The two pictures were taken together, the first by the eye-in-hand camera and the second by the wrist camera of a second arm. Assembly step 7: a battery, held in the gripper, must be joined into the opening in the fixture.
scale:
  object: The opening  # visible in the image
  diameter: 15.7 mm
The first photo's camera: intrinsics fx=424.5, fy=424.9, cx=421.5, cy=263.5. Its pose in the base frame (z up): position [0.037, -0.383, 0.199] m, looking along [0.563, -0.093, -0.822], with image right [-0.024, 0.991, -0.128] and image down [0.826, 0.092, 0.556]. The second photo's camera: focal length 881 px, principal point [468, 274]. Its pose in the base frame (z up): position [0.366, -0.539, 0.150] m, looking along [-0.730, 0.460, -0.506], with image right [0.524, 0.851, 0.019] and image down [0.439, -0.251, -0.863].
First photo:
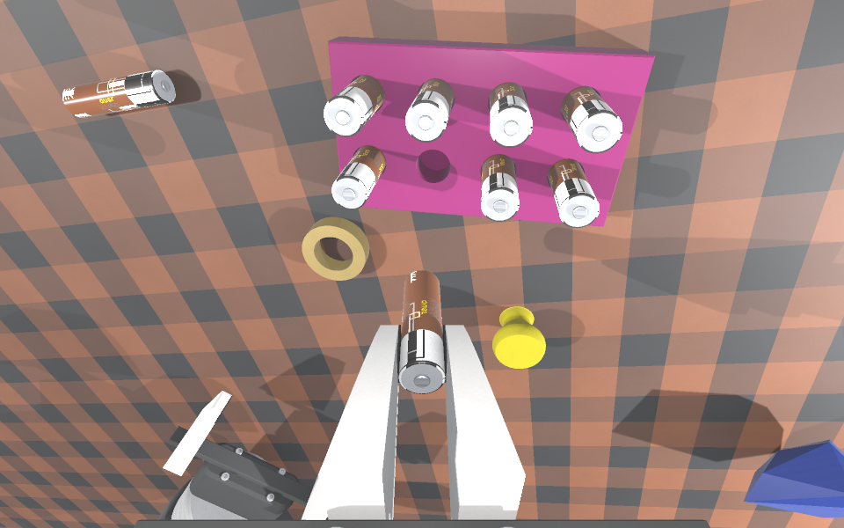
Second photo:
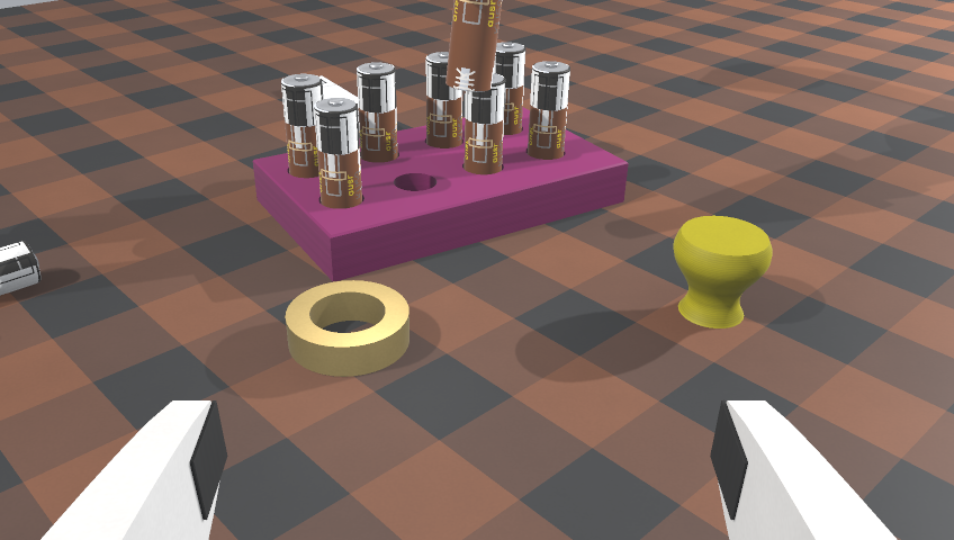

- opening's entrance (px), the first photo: [433, 166]
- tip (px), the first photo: [422, 284]
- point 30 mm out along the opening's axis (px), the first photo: [424, 194]
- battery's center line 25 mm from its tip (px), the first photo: [422, 325]
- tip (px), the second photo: [468, 86]
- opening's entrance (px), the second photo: [415, 181]
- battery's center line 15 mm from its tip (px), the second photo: [473, 37]
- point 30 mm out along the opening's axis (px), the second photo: [414, 102]
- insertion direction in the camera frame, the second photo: [-0.02, 0.86, 0.51]
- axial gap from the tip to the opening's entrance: 45.0 mm
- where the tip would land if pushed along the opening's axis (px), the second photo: [465, 216]
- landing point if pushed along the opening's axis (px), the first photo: [433, 230]
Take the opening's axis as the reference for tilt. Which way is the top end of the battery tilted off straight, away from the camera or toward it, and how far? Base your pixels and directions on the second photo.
Away from the camera, 5 degrees
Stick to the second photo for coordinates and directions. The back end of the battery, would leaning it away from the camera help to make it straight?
No
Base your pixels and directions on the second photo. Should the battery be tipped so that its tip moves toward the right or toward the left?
Its tip should move toward the right.
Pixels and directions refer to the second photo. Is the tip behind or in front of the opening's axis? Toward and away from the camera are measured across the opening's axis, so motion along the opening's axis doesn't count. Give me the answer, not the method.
in front
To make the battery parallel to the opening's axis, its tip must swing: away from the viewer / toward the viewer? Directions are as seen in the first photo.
toward
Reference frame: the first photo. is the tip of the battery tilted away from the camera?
yes
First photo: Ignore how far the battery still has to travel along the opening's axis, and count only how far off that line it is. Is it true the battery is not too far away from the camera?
No
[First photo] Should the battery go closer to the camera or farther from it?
Closer
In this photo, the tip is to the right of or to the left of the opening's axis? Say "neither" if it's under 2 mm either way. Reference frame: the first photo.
right
